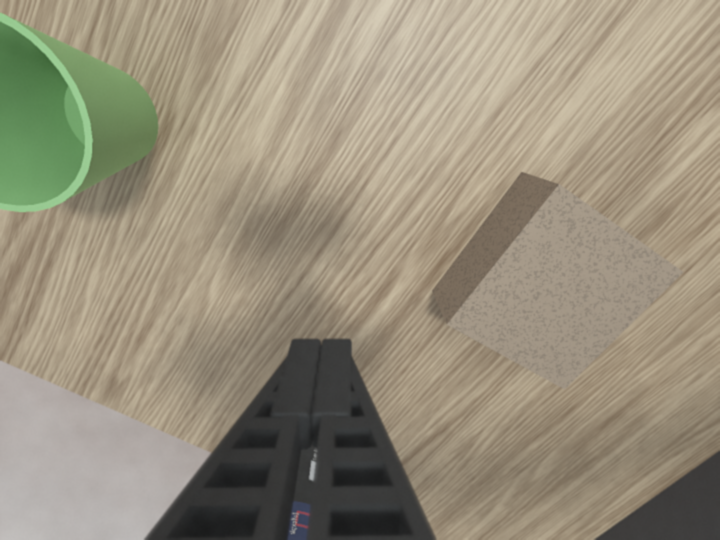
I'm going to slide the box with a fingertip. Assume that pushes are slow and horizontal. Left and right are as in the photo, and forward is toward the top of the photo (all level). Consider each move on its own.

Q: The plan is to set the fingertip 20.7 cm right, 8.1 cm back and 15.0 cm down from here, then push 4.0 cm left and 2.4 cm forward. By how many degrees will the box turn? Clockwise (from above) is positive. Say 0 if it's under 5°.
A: 0

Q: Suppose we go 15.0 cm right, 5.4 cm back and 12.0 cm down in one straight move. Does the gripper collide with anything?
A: Yes.

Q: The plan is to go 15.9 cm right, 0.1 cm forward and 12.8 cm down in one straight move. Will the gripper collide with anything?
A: Yes.
